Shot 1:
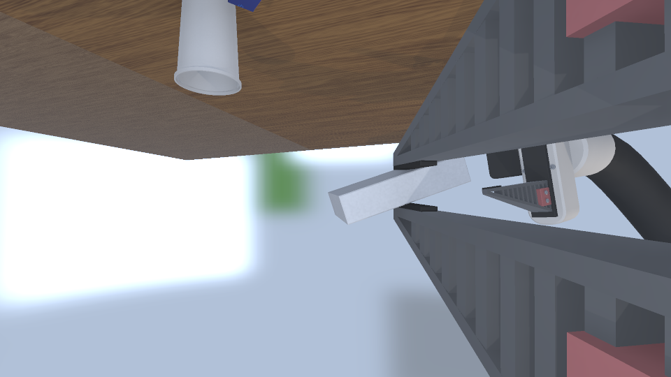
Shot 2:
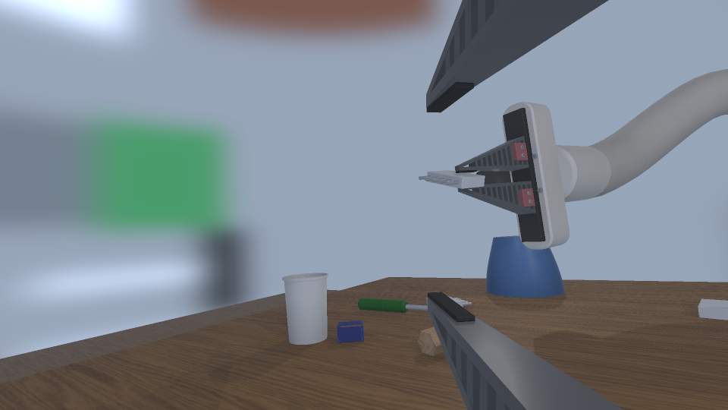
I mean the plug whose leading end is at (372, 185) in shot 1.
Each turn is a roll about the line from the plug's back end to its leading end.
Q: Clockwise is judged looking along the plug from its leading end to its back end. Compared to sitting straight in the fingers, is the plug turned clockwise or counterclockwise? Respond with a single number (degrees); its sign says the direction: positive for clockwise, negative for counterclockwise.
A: 18

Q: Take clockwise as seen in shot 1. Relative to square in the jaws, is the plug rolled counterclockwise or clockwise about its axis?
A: counterclockwise

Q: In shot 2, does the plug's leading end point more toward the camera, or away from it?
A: toward
